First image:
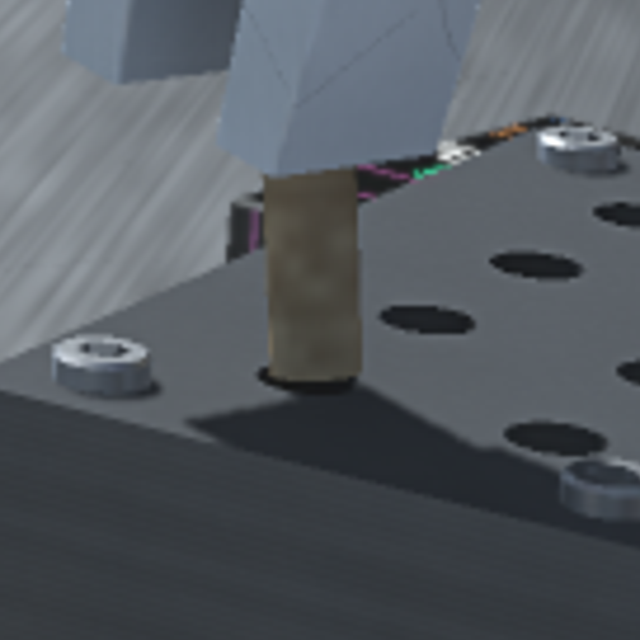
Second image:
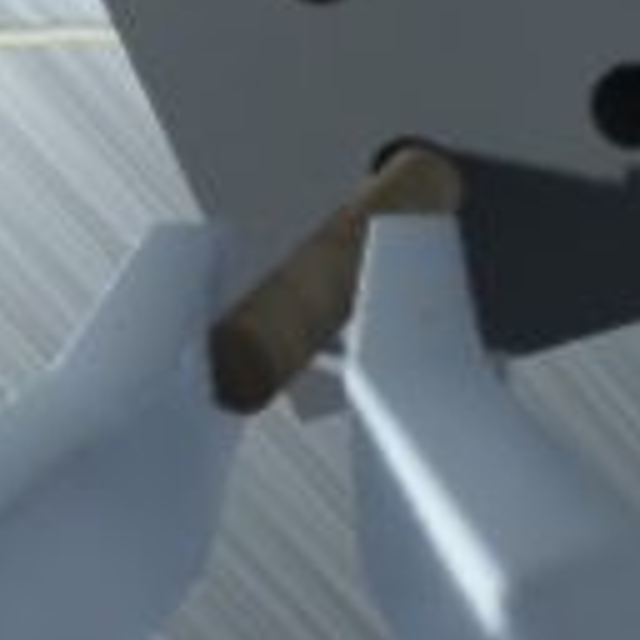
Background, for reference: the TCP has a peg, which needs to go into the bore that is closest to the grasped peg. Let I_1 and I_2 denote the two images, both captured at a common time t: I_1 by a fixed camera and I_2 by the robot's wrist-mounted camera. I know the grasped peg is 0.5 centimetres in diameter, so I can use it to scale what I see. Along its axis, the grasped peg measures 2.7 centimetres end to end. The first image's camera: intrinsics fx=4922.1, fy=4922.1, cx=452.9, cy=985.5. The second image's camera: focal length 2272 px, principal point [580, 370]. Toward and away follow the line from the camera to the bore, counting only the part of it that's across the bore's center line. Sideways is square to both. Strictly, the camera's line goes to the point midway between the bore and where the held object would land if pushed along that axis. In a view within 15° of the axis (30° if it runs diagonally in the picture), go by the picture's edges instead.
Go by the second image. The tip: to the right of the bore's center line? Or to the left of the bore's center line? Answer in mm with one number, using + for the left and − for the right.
-1
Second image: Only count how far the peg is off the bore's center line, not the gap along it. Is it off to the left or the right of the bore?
right
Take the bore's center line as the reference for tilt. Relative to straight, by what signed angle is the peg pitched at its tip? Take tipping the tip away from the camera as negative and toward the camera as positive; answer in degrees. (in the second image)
+5.3°
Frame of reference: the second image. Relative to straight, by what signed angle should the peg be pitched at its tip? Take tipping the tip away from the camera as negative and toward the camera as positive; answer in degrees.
-5.3°
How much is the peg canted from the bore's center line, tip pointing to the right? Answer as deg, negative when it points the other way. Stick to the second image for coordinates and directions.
+8.5
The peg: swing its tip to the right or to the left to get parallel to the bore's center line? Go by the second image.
left
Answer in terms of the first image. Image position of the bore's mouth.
[308, 379]
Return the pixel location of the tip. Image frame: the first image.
[316, 372]
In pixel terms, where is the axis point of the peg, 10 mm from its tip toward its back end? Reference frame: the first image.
[309, 186]
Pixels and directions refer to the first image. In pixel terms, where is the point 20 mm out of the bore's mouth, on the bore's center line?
[341, 12]
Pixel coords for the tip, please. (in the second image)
[423, 185]
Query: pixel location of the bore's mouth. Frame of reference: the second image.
[413, 179]
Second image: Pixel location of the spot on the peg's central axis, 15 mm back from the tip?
[329, 278]
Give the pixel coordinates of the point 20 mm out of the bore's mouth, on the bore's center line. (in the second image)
[343, 308]
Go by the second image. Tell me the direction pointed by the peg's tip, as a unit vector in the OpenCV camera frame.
[0.29, -0.42, 0.86]
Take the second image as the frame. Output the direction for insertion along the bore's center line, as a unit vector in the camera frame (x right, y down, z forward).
[0.13, -0.42, 0.90]
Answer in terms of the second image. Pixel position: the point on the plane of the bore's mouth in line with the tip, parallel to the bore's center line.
[425, 182]
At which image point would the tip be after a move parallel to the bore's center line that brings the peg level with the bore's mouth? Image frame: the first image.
[315, 382]
